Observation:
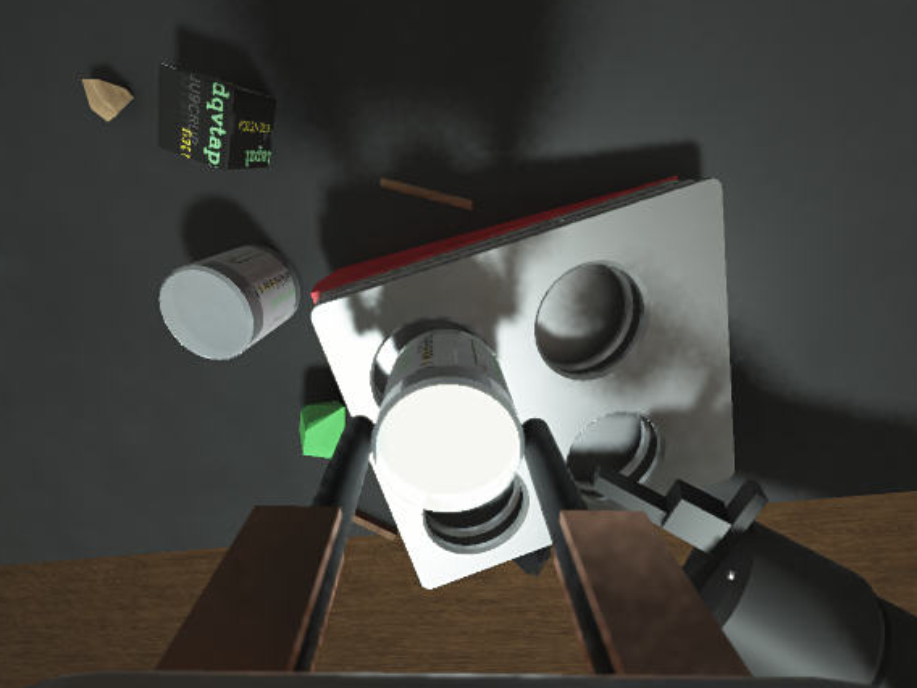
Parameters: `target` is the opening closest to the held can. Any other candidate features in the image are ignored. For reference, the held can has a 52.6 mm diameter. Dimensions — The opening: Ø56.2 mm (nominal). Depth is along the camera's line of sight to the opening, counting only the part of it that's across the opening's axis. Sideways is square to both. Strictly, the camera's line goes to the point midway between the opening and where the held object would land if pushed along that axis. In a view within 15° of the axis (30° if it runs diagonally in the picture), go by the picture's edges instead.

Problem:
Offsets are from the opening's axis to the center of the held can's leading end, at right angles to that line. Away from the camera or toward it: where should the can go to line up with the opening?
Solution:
Toward it
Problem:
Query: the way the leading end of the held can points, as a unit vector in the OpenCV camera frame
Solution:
[-0.01, -0.34, 0.94]
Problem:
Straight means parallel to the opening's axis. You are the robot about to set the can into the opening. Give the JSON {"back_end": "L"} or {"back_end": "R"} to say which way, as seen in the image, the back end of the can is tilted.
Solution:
{"back_end": "L"}
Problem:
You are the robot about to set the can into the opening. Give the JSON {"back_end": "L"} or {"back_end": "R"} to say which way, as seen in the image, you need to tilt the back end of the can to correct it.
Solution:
{"back_end": "R"}
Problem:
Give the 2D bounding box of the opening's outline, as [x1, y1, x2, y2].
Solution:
[373, 320, 490, 430]
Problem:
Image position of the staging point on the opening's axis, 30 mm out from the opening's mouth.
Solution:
(444, 403)
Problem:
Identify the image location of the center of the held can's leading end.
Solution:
(446, 382)
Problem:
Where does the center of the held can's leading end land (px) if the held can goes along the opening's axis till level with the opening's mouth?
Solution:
(444, 378)
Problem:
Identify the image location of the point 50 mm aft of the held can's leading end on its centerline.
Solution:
(447, 433)
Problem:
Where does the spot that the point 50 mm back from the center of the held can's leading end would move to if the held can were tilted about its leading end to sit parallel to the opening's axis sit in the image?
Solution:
(470, 432)
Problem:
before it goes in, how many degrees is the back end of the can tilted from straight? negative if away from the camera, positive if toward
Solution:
+3.7°
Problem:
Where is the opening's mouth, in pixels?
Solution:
(433, 377)
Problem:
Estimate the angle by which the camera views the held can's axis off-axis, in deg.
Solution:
21.9°
